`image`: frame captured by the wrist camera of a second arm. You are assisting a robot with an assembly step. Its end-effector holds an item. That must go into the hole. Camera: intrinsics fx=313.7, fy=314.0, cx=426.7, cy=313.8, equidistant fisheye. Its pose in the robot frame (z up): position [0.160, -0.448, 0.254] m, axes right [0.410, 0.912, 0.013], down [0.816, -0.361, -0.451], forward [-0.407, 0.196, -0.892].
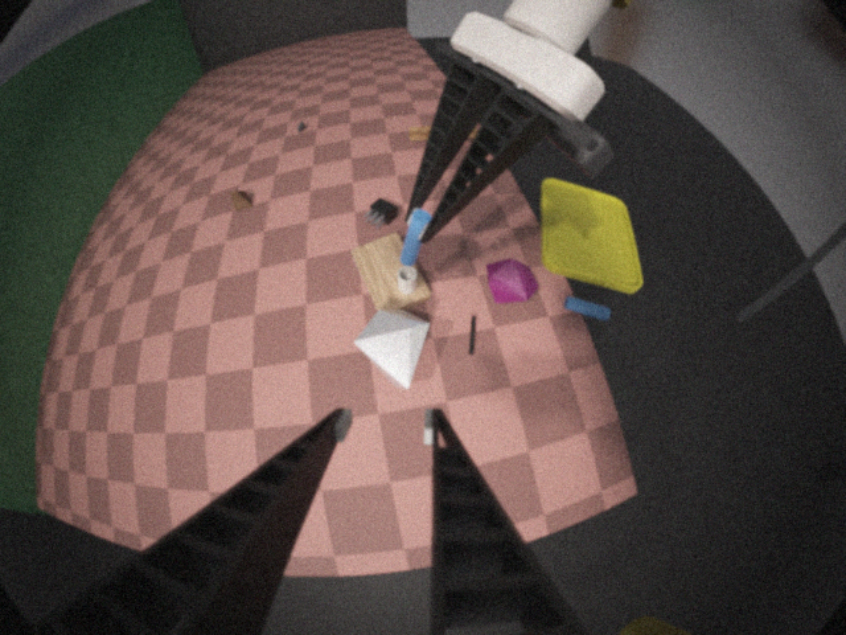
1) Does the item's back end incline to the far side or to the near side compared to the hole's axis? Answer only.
Far side

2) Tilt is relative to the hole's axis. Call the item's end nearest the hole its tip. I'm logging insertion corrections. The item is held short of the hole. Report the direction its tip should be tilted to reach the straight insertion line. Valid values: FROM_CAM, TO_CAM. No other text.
FROM_CAM

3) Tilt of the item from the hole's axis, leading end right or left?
Left

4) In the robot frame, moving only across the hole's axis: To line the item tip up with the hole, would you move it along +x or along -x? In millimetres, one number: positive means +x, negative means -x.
-1

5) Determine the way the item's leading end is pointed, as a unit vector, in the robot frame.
[-0.04, -0.24, -0.97]

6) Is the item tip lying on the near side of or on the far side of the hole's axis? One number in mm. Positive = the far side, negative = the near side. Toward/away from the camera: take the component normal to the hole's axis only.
-1

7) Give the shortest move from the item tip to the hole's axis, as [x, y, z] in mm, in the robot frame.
[-1.1, -0.3, 0.1]

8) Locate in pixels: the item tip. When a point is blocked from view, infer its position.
(407, 260)

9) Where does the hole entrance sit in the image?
(407, 274)

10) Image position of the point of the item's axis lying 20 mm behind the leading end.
(413, 242)

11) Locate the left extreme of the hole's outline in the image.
(399, 274)

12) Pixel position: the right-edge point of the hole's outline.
(414, 273)

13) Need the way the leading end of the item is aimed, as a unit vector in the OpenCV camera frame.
[-0.25, 0.49, 0.84]

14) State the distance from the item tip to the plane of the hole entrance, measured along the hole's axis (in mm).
23

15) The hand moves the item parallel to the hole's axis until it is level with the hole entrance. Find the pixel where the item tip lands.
(407, 275)

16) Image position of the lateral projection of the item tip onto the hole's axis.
(406, 259)
